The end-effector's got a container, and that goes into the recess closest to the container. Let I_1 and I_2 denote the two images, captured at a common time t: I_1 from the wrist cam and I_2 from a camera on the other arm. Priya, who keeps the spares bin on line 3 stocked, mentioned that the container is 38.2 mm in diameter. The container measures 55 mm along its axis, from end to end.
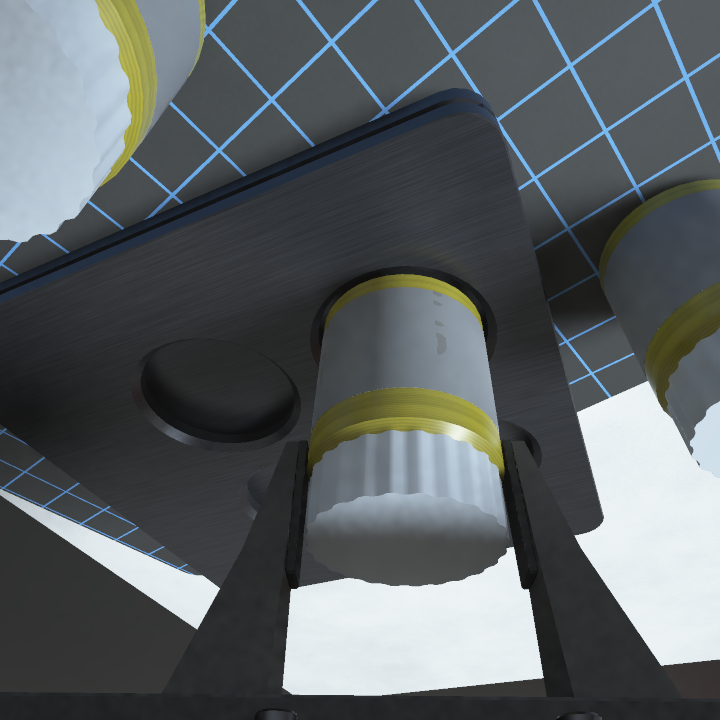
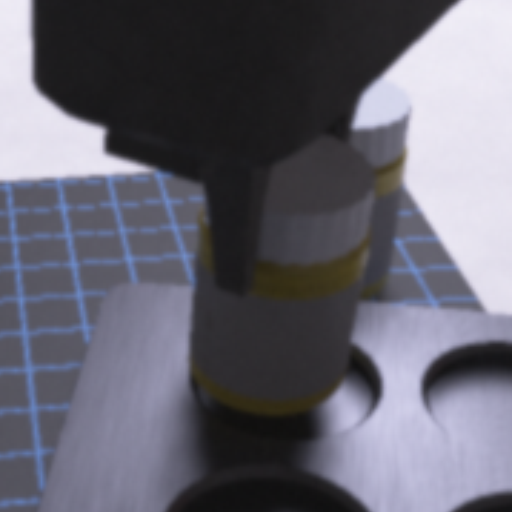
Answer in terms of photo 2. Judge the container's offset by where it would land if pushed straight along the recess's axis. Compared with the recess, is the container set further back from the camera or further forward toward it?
Further back

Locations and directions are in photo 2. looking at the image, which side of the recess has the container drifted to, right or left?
left

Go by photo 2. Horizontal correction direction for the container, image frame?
right

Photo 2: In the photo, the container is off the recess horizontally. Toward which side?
The left side

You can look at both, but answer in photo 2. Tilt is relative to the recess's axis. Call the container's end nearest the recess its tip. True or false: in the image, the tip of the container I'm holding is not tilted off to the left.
False

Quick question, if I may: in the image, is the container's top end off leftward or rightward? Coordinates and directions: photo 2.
It is off 2° rightward.

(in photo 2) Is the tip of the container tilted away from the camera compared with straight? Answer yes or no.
yes
